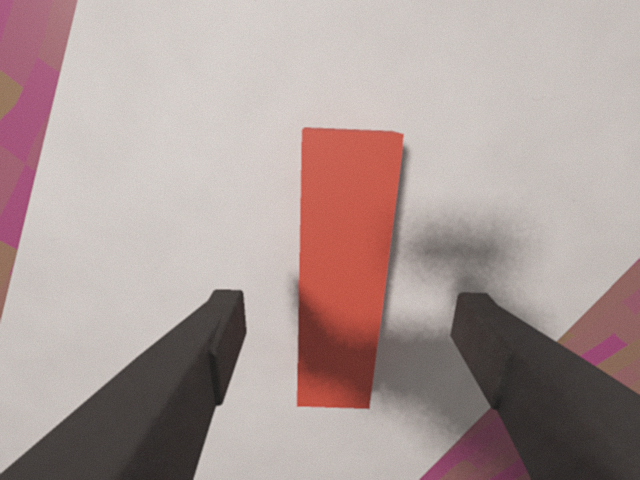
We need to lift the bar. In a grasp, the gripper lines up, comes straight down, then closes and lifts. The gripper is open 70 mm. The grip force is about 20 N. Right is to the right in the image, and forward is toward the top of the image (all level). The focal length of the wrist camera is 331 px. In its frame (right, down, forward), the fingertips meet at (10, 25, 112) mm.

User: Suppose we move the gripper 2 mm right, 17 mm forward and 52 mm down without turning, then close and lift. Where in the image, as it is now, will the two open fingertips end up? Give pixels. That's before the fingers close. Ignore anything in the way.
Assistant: (270, 218) and (421, 220)

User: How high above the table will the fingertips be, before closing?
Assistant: 10 mm

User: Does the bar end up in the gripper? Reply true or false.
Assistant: true

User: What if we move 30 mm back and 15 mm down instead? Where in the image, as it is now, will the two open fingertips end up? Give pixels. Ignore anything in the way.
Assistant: (259, 354) and (429, 356)

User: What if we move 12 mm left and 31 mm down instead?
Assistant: (232, 271) and (396, 273)
